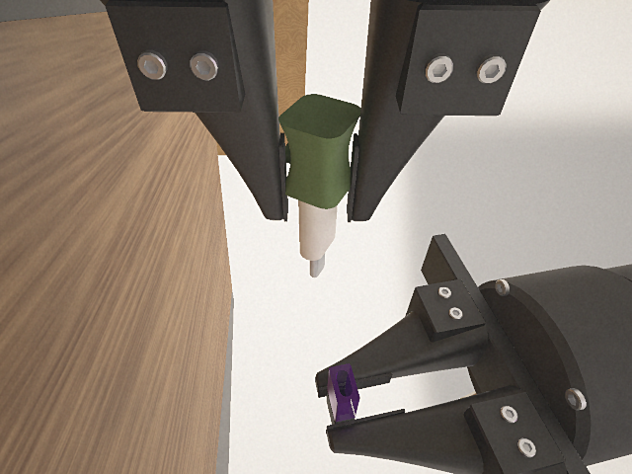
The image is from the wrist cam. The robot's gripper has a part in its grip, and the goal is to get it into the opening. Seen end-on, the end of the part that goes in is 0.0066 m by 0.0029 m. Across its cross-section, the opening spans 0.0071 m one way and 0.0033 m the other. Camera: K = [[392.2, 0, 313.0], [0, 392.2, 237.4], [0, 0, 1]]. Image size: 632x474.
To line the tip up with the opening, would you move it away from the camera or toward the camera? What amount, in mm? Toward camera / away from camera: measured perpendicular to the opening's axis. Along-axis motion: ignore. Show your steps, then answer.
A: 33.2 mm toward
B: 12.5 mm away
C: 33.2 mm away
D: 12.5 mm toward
Tip at x=317, y=270, opening at x=344, y=383
Gap along the axis ≈ 4.2 mm
Pushed straight in, it lands at x=317, y=278
Its miss has a component of 101.0 px away from the camera
Scale that way ≈ 3.04 px/mm
Offset = 101.0 / 3.04 = 33.2 mm
Final answer: A
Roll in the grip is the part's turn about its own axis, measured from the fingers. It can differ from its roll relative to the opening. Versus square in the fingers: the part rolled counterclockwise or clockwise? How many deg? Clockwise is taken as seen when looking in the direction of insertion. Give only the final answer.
clockwise, 28°
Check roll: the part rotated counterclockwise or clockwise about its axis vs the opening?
clockwise
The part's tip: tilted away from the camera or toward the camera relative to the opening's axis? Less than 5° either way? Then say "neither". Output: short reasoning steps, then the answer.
Tip at x=317, y=270
50 mm back along its center line: x=320, y=129
If it were straight, that would be at x=320, y=129
The difference has a component of 0.0 px toward the camera
At about 2.52 px/mm, that's 0.0 / 2.52 = 0.0 mm
Its back end leans asin(0.0 / 50) = 0° that way
Final answer: neither
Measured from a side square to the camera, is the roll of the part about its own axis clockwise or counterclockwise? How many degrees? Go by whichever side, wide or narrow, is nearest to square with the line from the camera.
clockwise, 27°
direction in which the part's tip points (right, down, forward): [-0.01, 0.68, 0.74]
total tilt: 0°
